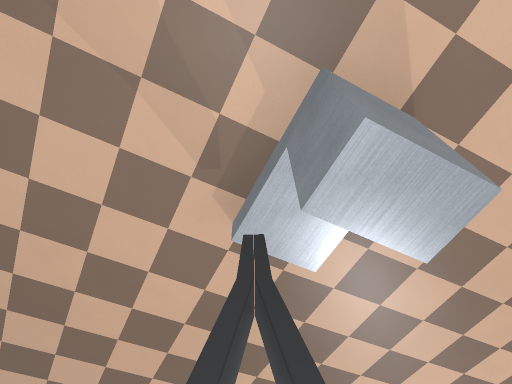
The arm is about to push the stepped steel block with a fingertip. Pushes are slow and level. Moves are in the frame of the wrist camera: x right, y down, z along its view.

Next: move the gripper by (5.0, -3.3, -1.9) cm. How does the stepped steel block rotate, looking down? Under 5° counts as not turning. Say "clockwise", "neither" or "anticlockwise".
anticlockwise

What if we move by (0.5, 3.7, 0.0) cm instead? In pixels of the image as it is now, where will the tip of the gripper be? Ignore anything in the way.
(265, 340)

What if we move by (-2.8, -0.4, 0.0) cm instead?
(187, 245)

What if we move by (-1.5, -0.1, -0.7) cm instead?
(216, 254)

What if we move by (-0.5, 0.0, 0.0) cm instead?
(242, 253)
